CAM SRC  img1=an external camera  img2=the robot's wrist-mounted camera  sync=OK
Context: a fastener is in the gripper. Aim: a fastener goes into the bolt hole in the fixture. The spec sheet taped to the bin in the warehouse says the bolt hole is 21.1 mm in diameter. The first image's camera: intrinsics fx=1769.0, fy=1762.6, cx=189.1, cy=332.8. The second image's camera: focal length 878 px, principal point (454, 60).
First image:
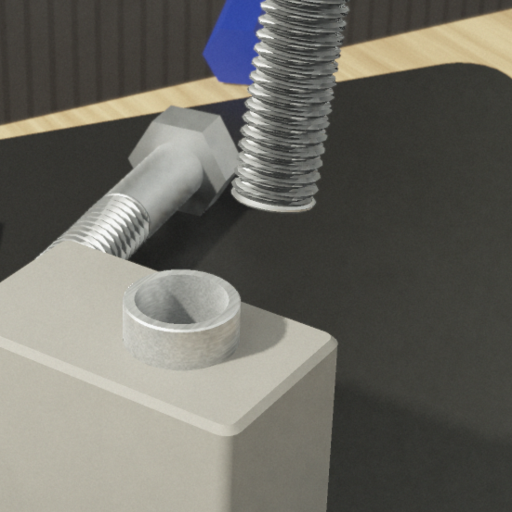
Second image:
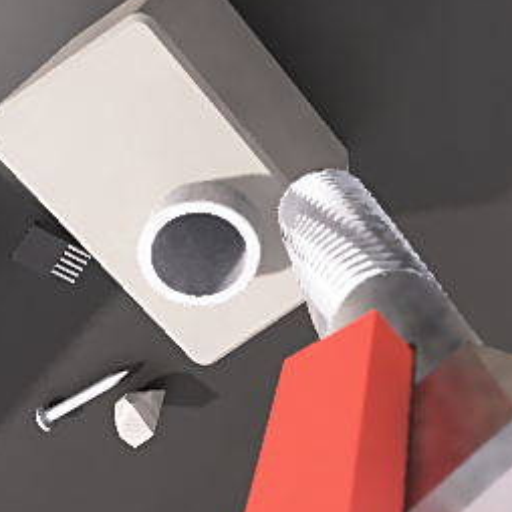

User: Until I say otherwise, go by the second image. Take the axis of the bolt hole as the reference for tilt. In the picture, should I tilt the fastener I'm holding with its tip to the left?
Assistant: No
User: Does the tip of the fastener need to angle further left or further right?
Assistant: Further right
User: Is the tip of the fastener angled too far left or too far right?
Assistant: Too far left
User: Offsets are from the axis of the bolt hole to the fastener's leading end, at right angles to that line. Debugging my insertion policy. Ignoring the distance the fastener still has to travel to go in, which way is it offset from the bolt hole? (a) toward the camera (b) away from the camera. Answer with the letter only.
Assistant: a
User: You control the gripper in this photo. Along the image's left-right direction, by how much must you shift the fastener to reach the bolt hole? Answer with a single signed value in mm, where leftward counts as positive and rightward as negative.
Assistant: +24.5 mm
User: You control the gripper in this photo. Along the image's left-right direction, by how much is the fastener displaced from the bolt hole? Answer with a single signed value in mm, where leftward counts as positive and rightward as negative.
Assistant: -24.5 mm
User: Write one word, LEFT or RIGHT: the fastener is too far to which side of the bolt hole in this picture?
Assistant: RIGHT
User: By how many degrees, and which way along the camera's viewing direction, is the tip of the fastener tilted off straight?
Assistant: 9° away from the camera
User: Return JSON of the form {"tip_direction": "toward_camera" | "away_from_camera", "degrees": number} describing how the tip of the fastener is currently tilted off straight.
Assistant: {"tip_direction": "away_from_camera", "degrees": 9}
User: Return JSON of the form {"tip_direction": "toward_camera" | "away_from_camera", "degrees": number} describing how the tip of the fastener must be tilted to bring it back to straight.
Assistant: {"tip_direction": "toward_camera", "degrees": 9}
